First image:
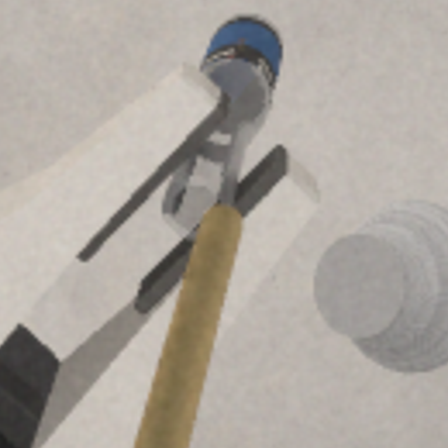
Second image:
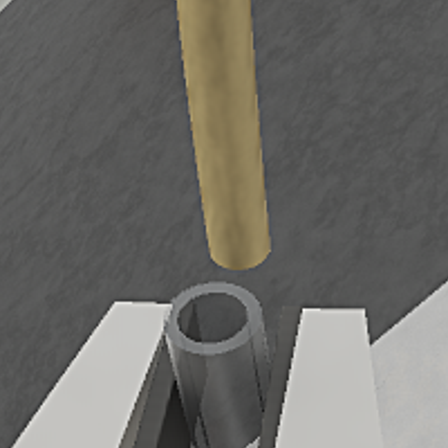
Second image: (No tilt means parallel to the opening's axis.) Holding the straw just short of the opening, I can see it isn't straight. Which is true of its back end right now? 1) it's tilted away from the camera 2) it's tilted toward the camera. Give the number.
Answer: 2
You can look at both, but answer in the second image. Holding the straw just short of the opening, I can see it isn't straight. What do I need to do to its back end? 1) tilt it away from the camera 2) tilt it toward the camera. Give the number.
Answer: 1
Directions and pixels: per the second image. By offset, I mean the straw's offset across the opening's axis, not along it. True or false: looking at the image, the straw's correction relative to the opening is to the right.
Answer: False
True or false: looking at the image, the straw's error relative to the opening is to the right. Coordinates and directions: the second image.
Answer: True
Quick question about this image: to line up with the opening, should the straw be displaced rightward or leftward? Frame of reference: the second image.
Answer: It should be displaced leftward.
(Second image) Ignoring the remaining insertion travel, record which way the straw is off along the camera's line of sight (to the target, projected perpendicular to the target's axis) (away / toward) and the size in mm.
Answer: Away, 2 mm
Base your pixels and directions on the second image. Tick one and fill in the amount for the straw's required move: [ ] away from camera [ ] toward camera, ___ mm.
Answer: Toward camera, 2 mm
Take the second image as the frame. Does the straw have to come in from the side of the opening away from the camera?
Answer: Yes
